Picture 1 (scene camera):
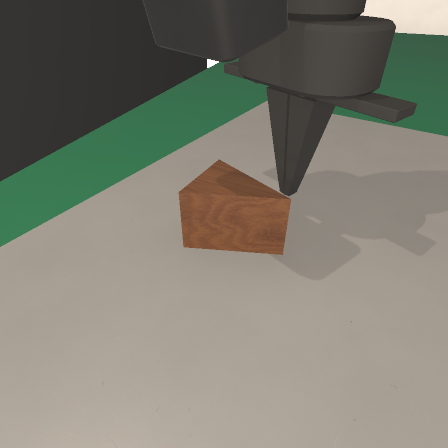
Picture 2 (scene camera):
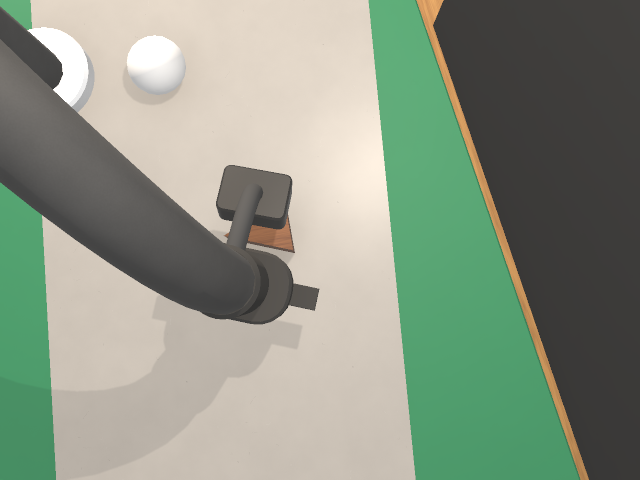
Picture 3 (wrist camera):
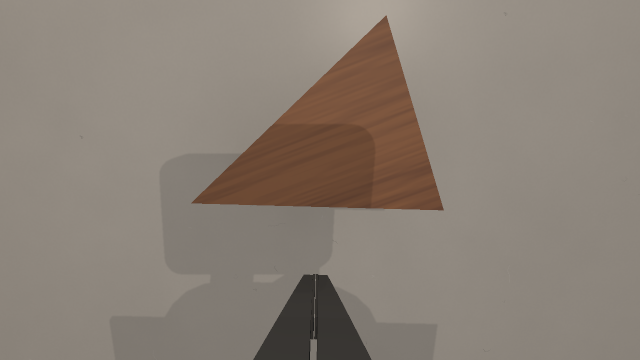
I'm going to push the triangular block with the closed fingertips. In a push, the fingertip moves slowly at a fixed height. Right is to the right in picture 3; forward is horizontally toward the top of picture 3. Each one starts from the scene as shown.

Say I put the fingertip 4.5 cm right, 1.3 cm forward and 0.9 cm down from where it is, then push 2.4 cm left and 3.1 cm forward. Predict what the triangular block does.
It slides, and turns counterclockwise by about 15° (seen from above).

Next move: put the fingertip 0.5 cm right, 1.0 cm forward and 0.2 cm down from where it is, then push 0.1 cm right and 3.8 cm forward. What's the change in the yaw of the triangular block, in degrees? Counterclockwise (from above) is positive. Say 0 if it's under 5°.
0

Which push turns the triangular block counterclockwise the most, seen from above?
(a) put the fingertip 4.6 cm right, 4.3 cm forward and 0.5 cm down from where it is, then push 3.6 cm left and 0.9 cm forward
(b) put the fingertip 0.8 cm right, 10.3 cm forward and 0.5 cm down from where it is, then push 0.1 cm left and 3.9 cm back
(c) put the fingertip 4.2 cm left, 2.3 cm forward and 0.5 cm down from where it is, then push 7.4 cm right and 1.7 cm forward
(c)
